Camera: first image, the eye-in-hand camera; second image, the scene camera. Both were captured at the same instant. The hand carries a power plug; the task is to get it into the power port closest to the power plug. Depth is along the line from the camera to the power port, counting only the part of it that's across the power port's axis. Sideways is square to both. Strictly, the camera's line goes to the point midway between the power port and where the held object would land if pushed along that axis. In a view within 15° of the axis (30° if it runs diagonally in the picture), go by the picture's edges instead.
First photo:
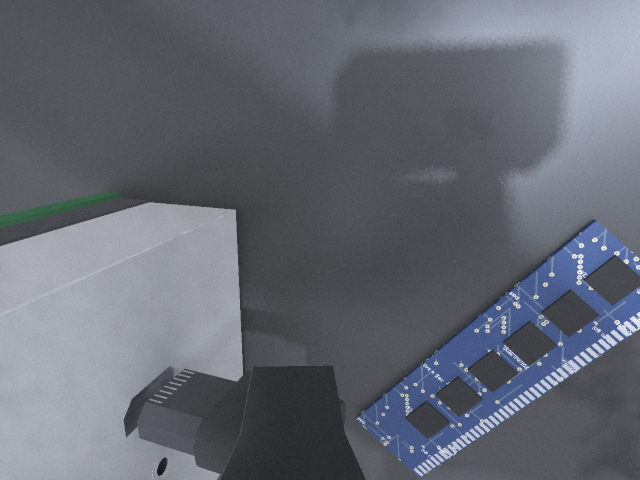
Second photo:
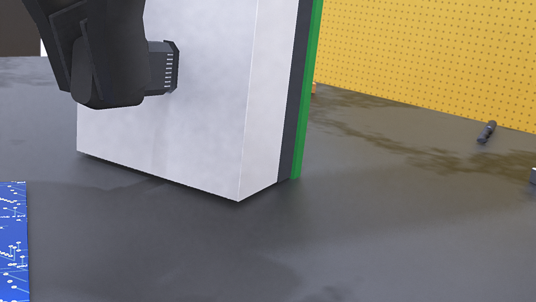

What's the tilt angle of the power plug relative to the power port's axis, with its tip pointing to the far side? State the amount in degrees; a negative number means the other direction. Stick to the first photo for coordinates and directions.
2
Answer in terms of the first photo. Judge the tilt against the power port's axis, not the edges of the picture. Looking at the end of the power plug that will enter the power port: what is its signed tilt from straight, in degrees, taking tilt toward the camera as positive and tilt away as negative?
-2°
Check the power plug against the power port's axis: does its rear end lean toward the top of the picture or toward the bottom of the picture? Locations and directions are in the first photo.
Down
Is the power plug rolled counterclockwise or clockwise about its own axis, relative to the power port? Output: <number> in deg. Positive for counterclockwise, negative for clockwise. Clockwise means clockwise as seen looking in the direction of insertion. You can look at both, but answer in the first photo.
0
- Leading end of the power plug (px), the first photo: [166, 397]
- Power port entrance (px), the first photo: [153, 395]
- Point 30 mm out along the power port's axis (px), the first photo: [263, 419]
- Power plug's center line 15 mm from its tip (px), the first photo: [218, 411]
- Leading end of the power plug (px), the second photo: [164, 68]
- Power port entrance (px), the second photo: [170, 67]
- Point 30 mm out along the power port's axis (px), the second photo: [117, 73]
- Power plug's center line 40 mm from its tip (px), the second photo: [89, 70]
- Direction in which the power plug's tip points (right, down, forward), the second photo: [0.48, -0.14, 0.87]
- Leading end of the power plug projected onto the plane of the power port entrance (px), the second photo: [170, 68]
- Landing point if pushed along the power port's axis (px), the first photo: [154, 394]
